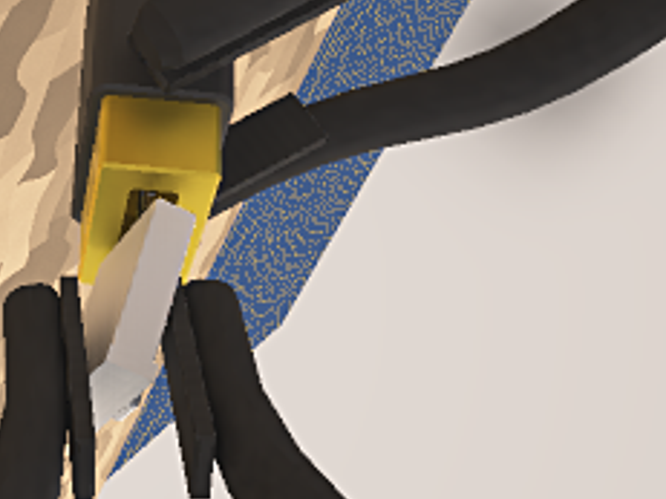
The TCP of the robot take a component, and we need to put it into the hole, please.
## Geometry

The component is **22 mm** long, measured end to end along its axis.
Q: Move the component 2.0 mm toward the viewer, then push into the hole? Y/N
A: No. That move goes the wrong way. Tilt the component's back end 13° to the right, pivoting on its leading end. Turn it 15° anticlockwise, as seen from its back end. Move the component 2.0 mm away from the viewer. Then push it straight in.
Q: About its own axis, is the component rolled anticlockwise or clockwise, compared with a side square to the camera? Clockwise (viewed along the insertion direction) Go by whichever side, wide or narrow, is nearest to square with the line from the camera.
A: clockwise
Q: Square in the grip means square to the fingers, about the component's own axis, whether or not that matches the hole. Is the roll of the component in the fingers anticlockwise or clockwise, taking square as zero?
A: clockwise
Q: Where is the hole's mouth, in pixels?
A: (143, 234)
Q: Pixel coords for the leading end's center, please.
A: (146, 239)
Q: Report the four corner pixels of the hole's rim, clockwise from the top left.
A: (130, 188), (180, 193), (156, 276), (111, 272)
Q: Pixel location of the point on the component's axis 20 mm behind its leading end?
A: (100, 389)
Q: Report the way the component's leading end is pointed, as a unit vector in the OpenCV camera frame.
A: [0.31, -0.82, 0.47]
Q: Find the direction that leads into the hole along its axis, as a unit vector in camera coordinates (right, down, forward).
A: [0.09, -0.86, 0.49]
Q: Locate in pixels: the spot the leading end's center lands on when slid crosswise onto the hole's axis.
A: (143, 249)
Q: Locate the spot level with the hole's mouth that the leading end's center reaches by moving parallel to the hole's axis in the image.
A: (147, 225)
